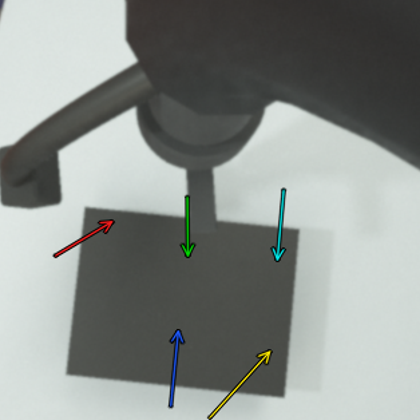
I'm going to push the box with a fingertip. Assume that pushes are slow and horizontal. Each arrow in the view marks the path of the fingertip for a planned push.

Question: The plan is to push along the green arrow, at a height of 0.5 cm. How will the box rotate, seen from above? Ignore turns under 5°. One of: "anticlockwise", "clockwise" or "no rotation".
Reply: no rotation
